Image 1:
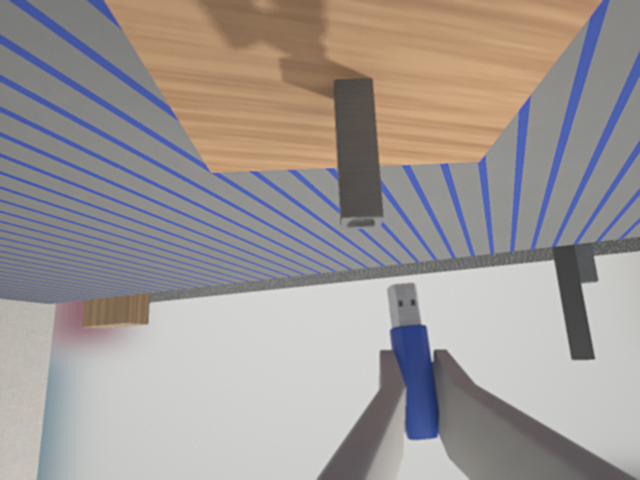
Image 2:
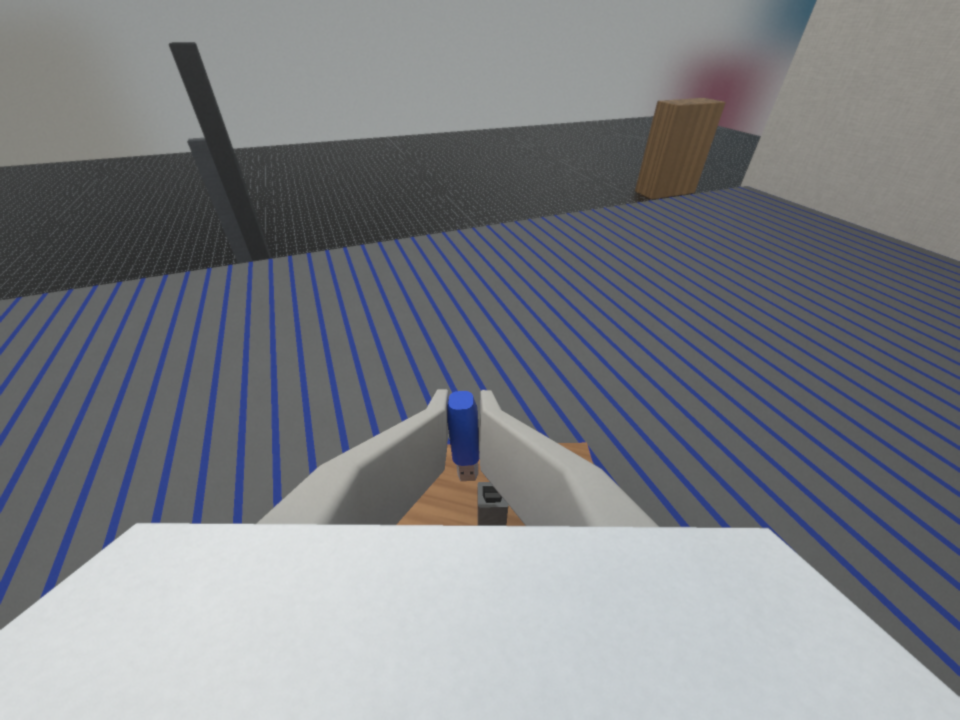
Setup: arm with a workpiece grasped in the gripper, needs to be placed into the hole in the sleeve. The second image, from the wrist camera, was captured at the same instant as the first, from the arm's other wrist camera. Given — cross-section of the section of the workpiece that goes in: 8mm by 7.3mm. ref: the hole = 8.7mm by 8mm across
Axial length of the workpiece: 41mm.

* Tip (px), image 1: (401, 285)
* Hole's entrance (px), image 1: (361, 223)
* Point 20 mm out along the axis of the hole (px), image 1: (365, 287)
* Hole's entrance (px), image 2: (492, 494)
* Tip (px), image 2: (468, 473)
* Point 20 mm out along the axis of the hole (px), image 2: (494, 466)
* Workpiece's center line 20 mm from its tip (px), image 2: (464, 440)
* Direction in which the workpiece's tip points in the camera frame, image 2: [0.04, 0.75, 0.66]
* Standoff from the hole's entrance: 20.1 mm
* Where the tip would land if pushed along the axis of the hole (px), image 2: (468, 501)
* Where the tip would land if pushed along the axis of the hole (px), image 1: (396, 218)
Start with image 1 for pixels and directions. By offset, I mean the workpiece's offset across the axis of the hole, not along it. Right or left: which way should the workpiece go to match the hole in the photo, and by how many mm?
Left, 10.6 mm
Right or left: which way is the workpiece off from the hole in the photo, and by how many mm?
Right, 10.6 mm
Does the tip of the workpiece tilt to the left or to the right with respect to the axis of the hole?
Left
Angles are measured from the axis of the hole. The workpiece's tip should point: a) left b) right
b
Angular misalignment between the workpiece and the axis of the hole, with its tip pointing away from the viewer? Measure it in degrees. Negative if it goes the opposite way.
+0.5
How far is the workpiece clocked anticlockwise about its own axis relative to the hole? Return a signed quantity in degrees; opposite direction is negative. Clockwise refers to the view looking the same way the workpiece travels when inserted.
-0.6
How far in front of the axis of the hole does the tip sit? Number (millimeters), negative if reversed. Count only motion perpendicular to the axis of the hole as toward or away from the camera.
+1.7
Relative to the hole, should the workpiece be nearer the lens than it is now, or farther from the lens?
Farther
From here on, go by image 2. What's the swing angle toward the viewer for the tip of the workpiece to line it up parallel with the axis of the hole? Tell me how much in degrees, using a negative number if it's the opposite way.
+0.9
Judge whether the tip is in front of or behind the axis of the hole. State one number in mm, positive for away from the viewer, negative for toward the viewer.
-3.5
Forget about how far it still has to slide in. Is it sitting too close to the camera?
Yes
